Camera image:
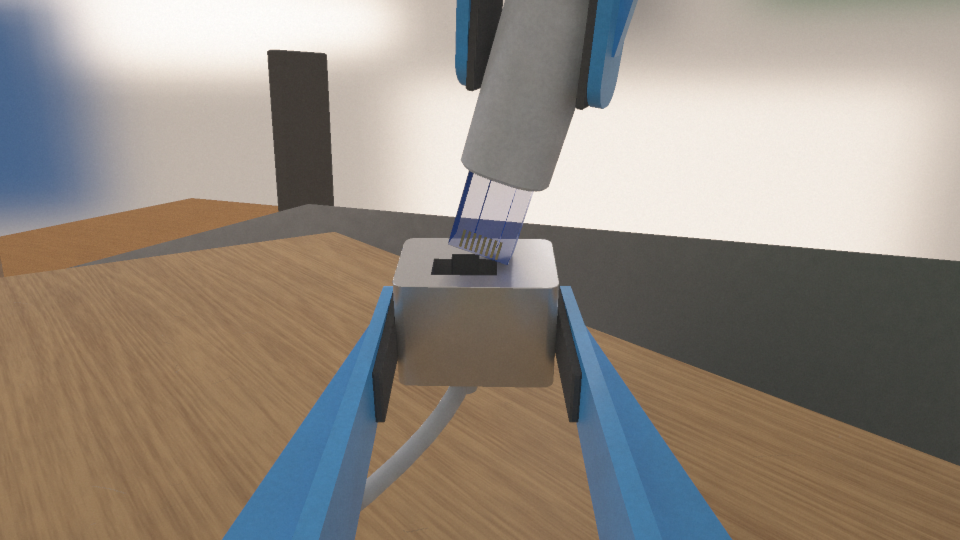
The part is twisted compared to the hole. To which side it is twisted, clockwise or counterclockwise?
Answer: Clockwise

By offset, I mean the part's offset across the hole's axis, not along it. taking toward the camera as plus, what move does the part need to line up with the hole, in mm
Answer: +3.6 mm

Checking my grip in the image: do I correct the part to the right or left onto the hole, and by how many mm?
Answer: Left, 3.0 mm

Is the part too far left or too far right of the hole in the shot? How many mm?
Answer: Right, 3.0 mm

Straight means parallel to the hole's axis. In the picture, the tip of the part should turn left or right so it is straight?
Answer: right

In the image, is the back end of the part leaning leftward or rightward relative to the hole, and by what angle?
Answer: Rightward, 15.9°
